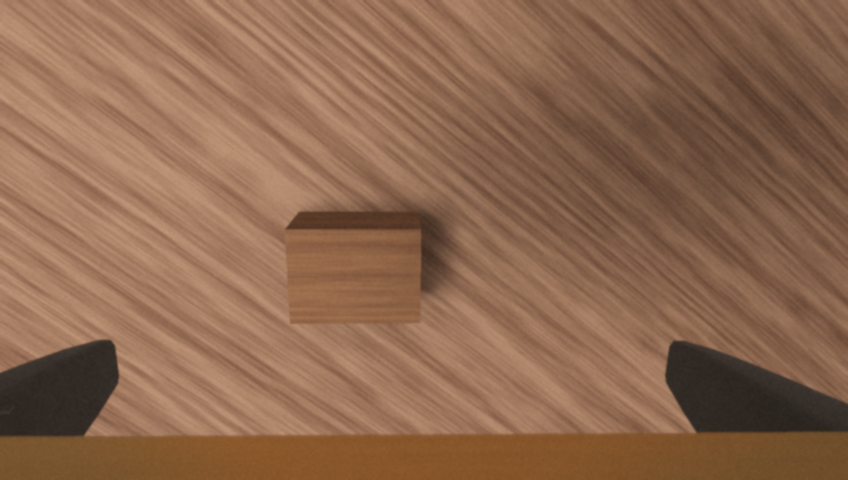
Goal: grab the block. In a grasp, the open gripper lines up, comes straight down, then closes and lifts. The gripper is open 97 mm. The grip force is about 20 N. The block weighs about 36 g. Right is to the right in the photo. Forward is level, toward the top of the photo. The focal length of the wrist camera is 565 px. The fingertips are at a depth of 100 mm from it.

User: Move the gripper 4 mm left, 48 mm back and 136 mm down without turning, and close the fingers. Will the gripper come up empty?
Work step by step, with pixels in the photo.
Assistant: Open fingertips: (276, 312) and (502, 312)
Their height above the table: 11 mm
Way in: clear.
The fingers overlap it by 21 mm from their tips.
They meet a corner or a slope.
That's too steep for friction to hold.
Answer: Yes
